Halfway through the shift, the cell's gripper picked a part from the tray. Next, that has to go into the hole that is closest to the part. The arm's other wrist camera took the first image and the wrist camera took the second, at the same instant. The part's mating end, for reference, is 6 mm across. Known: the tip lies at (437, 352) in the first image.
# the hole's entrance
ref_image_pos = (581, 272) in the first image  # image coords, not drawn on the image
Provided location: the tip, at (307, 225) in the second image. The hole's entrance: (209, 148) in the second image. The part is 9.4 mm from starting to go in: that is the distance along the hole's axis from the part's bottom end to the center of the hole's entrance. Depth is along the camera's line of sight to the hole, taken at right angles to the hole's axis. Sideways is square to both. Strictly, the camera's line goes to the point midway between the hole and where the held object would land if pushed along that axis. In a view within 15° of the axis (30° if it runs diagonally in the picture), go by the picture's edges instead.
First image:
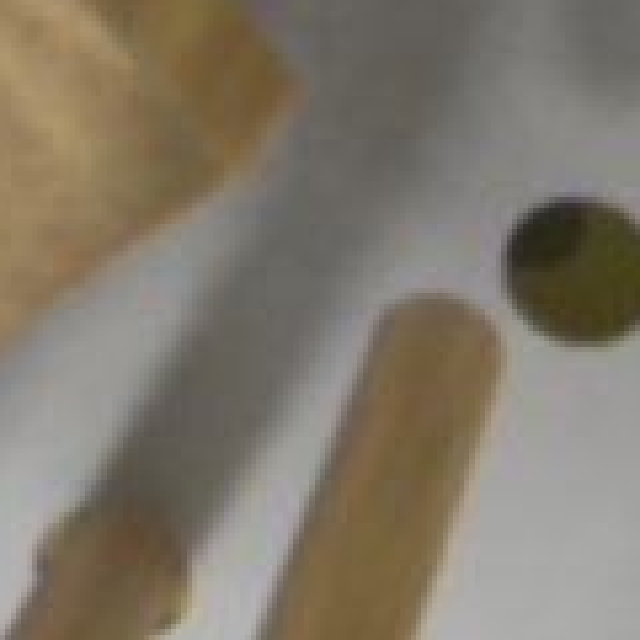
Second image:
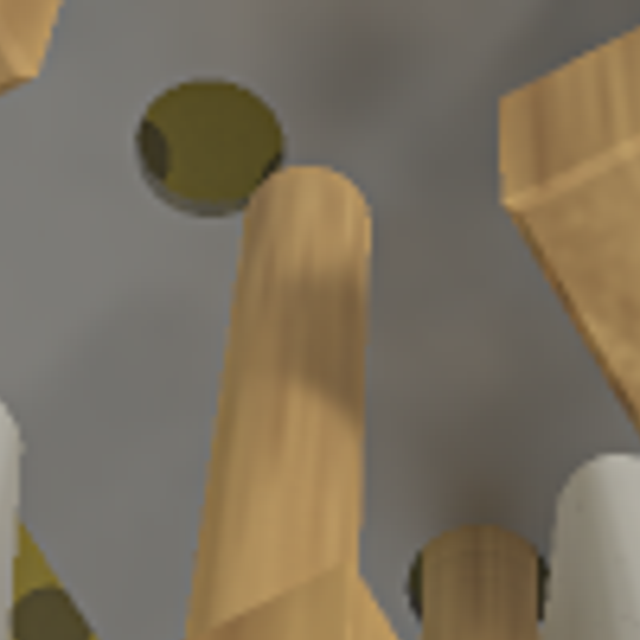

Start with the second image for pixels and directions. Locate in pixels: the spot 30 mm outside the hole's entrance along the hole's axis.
(164, 415)
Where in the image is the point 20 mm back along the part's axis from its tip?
(293, 375)
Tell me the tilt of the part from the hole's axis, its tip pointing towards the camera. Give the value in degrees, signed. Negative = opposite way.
-5
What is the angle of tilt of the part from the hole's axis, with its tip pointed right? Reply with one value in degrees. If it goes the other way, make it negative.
0
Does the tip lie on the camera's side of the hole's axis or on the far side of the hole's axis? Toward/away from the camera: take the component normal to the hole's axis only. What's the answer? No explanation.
Camera's side
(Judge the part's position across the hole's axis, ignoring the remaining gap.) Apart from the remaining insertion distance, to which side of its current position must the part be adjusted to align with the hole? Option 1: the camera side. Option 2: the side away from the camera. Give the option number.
2
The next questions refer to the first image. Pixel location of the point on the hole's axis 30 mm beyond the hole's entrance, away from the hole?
(483, 533)
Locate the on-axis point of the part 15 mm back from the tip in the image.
(380, 512)
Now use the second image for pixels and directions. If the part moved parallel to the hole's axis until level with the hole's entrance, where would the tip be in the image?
(314, 151)
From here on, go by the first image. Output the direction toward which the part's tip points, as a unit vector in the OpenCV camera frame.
[-0.01, -0.51, 0.86]
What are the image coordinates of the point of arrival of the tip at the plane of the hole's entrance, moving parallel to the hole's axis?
(469, 278)
